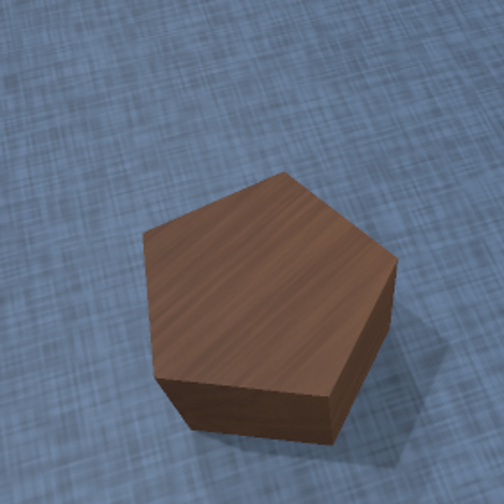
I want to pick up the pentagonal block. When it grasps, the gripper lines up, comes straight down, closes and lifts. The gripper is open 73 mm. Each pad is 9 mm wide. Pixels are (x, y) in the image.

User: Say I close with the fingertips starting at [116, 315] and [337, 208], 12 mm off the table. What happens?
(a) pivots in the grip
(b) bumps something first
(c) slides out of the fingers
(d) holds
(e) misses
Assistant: d
